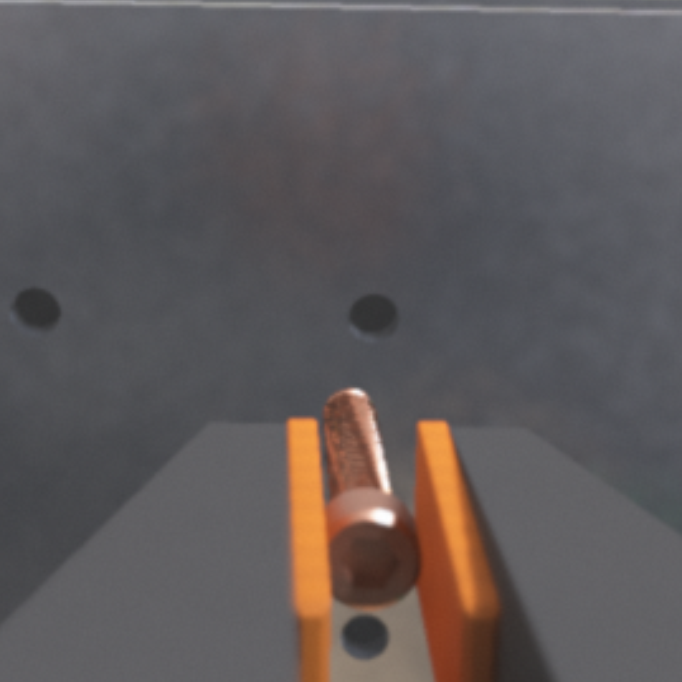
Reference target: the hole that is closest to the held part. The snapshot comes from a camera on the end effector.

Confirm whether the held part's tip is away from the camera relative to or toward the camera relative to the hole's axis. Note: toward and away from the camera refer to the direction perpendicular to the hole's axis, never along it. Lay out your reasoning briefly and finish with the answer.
Tip at (349, 414), hole at (373, 318)
Gap along the axis ≈ 25.6 mm
Pushed straight in, it lands at (336, 318)
Its miss has a component of 6.7 px toward the camera
Scale that way ≈ 11.11 px/mm
Offset = 6.7 / 11.11 = 0.6 mm
Final answer: toward
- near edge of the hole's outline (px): (369, 294)
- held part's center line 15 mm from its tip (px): (359, 490)
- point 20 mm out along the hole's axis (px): (389, 390)
